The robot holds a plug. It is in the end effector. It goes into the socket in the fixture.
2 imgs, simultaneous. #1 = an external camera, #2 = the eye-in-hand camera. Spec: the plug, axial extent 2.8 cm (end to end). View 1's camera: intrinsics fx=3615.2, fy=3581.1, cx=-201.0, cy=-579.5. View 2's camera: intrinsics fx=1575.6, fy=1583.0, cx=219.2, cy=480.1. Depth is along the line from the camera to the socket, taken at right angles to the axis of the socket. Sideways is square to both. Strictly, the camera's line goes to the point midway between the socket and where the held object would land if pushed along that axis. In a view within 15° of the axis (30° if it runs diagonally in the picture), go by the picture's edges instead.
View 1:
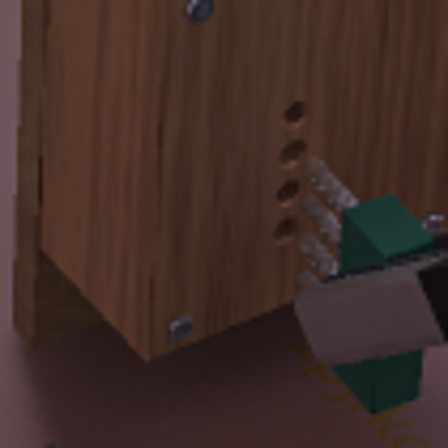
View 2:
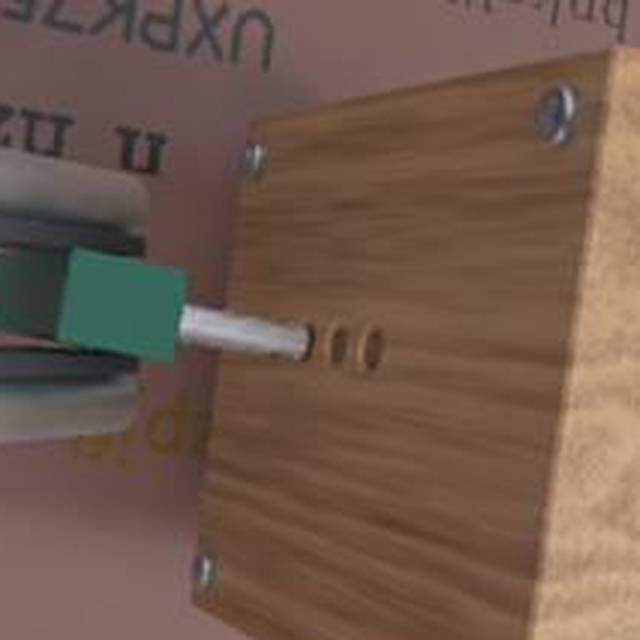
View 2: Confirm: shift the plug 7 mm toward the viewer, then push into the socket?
Not yet. Swing the plug's rear end 4° toward the bottom of the picture, pivoting on its leading end. Then make that move, and slide it straight in.
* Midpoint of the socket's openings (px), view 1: (291, 173)
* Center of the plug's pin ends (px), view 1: (307, 222)
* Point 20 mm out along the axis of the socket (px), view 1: (366, 245)
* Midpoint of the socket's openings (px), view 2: (319, 343)
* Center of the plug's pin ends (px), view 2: (256, 338)
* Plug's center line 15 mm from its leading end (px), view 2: (132, 313)
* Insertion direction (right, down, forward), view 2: [0.92, 0.08, 0.39]
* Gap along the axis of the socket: 5 mm
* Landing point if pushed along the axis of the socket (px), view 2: (292, 342)
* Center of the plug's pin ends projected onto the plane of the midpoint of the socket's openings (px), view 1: (290, 206)
